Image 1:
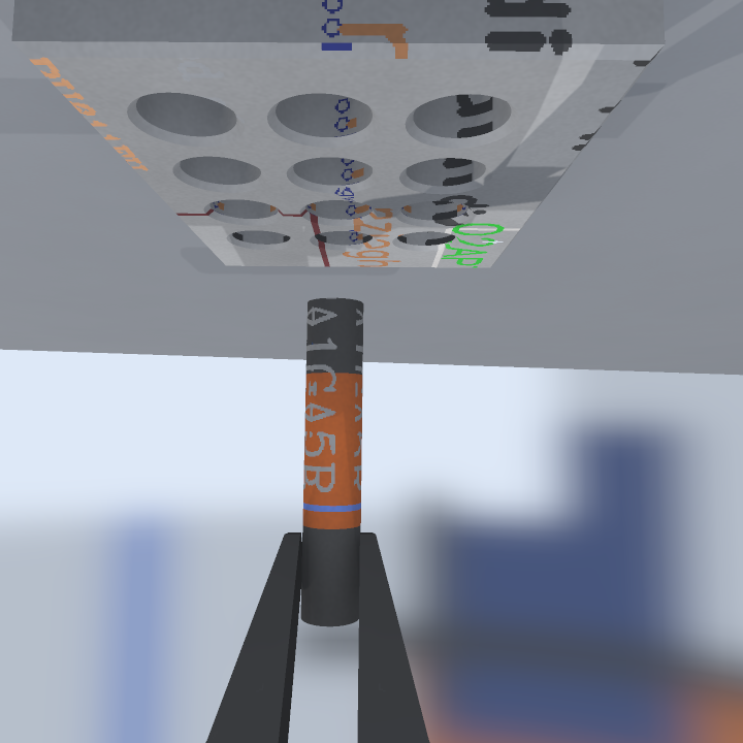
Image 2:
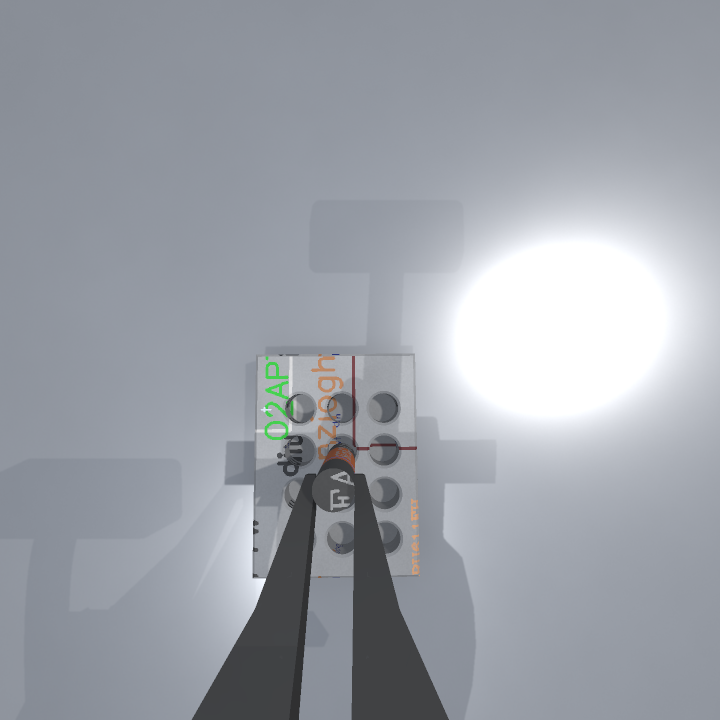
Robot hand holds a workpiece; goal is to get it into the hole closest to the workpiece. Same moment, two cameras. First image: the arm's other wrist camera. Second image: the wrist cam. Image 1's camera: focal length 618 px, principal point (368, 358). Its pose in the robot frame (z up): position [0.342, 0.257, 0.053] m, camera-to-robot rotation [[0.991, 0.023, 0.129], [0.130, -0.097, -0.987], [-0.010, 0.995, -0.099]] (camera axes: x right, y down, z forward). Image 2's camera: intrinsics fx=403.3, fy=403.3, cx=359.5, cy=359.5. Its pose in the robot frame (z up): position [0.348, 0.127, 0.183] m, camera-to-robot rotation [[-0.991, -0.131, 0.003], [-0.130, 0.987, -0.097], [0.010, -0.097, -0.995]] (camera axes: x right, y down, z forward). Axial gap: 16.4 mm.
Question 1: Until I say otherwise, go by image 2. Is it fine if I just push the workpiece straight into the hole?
Yes. It's lined up and straight, so guide it straight in.
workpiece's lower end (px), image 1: (335, 303)
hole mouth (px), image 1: (339, 214)
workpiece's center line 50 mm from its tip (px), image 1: (330, 592)
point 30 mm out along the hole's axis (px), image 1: (336, 379)
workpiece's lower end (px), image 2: (341, 457)
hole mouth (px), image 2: (341, 451)
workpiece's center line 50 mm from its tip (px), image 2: (334, 486)
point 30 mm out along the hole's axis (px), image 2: (338, 462)
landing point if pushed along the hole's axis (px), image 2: (342, 451)
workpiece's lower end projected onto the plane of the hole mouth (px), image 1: (337, 213)
